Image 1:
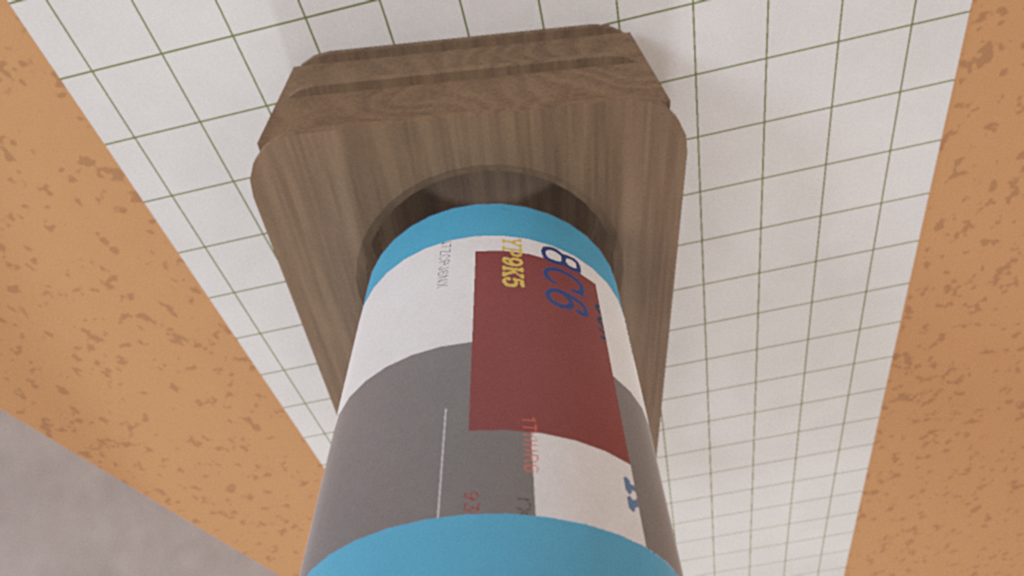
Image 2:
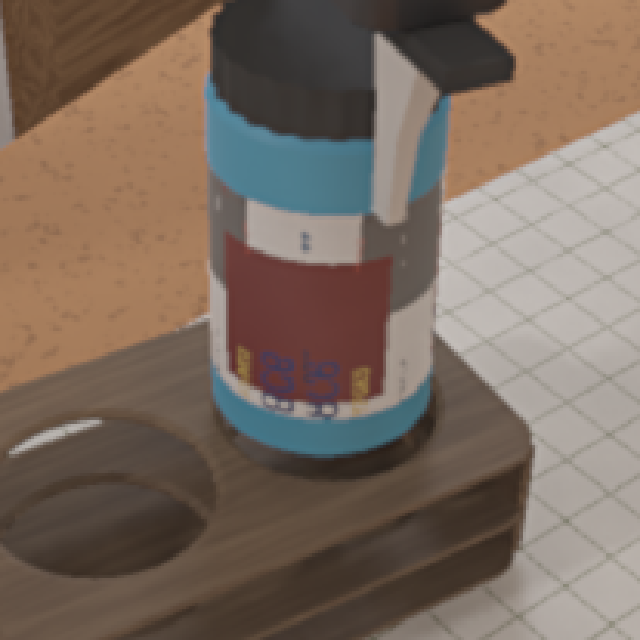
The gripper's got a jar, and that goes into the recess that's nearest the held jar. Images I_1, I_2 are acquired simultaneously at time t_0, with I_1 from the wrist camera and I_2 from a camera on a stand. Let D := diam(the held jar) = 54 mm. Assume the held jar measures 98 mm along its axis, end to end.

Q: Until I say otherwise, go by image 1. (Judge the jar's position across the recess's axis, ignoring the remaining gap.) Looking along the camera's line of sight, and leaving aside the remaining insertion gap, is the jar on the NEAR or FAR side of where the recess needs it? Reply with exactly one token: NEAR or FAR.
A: FAR
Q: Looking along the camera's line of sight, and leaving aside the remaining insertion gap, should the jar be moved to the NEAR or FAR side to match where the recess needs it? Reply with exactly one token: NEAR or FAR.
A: NEAR
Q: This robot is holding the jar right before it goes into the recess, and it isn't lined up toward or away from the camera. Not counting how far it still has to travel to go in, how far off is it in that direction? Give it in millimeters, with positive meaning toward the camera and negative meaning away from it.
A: -2.4 mm
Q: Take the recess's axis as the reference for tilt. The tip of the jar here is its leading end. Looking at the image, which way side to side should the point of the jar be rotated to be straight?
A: Left
